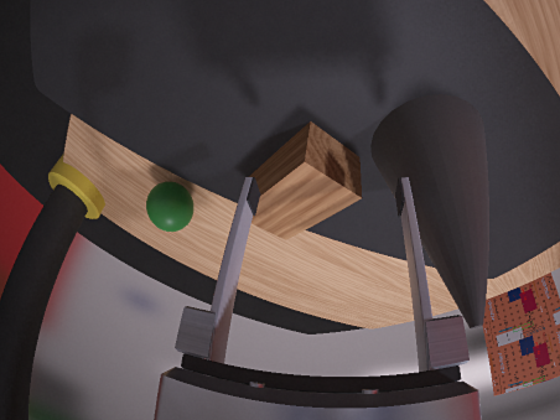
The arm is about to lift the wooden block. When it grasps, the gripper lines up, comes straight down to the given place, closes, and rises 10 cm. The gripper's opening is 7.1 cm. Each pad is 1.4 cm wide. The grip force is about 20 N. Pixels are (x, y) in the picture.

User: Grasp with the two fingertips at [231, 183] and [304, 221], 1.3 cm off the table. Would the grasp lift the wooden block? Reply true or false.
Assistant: true
